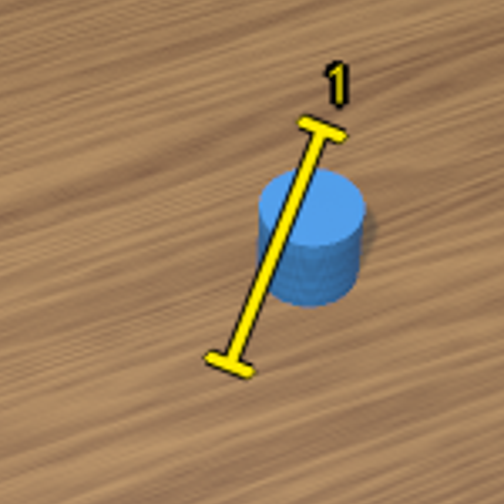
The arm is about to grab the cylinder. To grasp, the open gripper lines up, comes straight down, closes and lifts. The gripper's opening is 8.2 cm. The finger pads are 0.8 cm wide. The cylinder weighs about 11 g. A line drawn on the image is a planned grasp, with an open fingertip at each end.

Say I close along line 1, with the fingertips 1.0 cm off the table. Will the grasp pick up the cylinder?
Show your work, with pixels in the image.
Open fingertips: (229, 364) and (322, 129)
Way in: clear.
The fingers overlap it by 1.3 cm from their tips.
Width at the pads: 2.4 cm
Once gripped, the pads press on it about 20° from head-on.
Weight: about 11 g
Center of mass: (309, 237), 0.8 cm horizontally from the middle of where it's gripped
The pads can hold that.
Answer: Yes.
